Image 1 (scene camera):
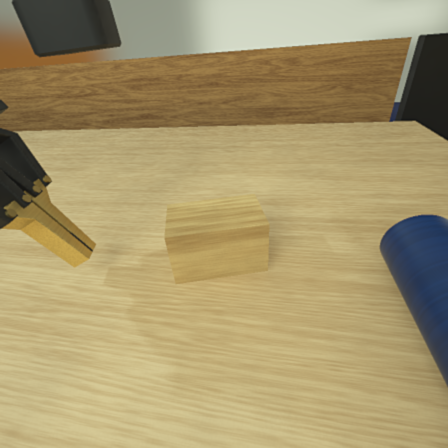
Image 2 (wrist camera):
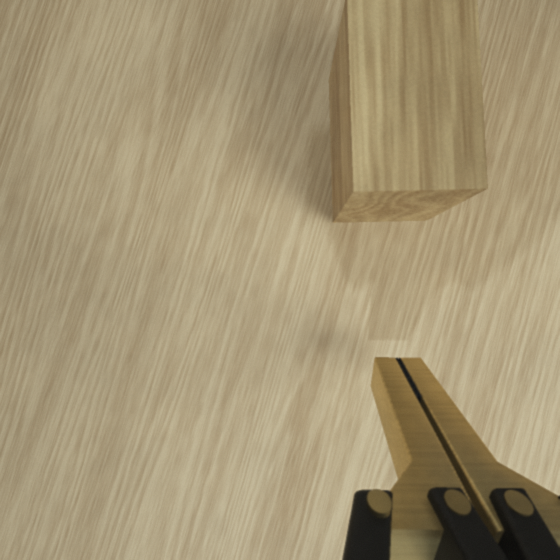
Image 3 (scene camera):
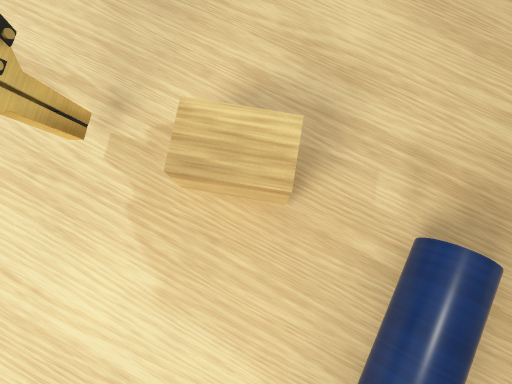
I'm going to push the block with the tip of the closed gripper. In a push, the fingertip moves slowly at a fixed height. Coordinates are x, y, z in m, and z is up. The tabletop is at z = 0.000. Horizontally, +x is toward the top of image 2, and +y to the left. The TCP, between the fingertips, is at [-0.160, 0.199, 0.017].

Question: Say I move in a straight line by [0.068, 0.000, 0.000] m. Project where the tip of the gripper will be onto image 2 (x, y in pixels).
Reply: [390, 184]

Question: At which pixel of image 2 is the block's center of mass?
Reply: [393, 123]

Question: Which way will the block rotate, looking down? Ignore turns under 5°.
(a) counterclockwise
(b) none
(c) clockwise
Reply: b

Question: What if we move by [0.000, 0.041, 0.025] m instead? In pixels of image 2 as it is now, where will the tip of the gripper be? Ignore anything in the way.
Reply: [277, 395]

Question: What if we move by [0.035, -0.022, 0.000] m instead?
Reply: [455, 273]

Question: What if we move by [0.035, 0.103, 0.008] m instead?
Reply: [94, 273]

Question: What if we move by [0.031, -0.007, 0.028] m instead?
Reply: [458, 280]
